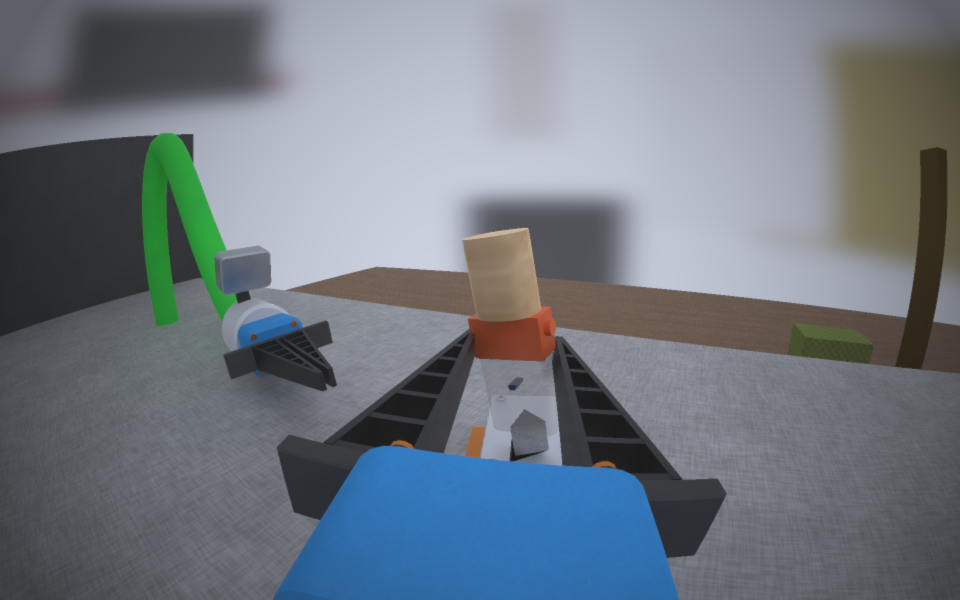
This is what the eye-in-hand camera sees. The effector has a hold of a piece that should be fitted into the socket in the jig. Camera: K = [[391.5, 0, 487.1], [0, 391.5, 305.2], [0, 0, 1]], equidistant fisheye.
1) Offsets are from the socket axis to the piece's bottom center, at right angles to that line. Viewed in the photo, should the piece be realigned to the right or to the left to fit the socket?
Left

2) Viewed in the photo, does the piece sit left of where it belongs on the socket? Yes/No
No

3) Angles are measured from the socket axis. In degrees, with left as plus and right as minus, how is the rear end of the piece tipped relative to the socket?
+9°

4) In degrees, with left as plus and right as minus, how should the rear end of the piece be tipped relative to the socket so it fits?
-9°

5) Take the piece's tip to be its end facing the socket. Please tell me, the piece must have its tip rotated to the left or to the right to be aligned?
To the left.

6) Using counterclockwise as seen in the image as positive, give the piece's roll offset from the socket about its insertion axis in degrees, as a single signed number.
-23

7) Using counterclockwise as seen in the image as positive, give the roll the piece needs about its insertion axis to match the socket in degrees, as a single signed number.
23
